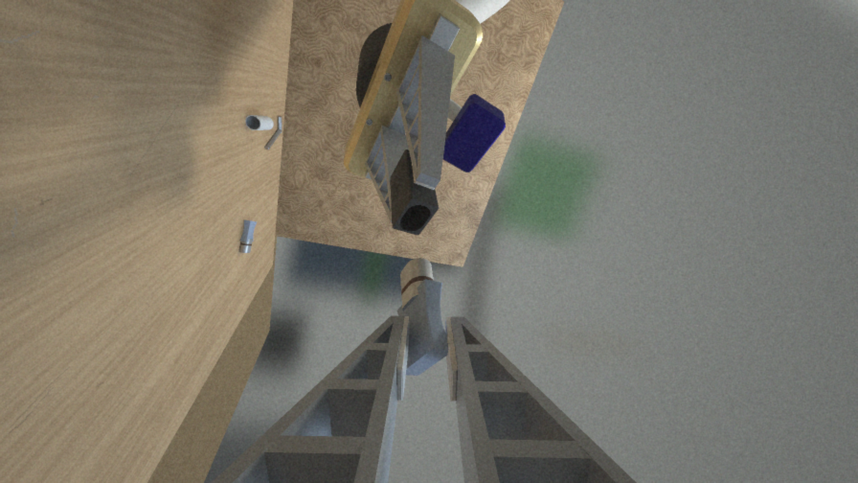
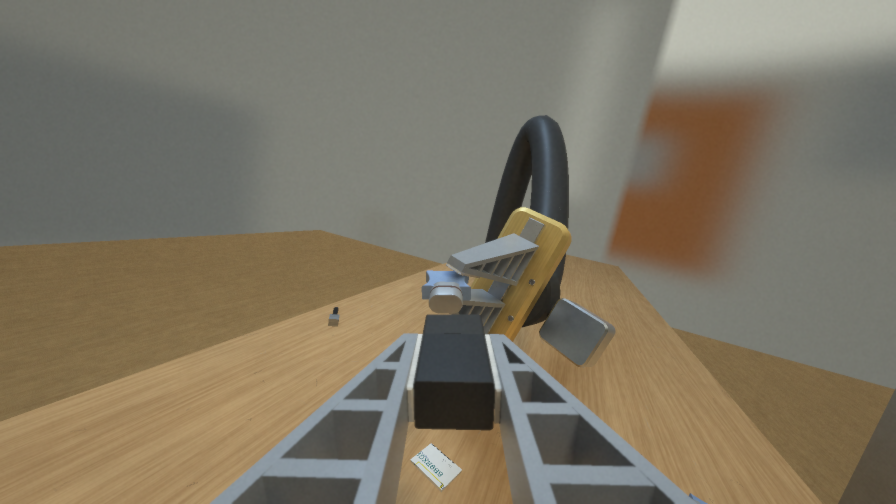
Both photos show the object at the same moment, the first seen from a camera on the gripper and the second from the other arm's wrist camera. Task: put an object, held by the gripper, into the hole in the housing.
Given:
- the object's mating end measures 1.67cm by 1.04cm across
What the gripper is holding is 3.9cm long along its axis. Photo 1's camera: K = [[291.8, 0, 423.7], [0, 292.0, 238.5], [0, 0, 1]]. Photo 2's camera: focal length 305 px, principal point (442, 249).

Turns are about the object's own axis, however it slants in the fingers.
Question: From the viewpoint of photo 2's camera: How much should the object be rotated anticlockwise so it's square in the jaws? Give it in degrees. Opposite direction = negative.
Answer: -28
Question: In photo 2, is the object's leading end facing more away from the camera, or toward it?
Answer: Toward
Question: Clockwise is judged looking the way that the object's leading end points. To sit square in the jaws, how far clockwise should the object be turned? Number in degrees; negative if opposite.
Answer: -28
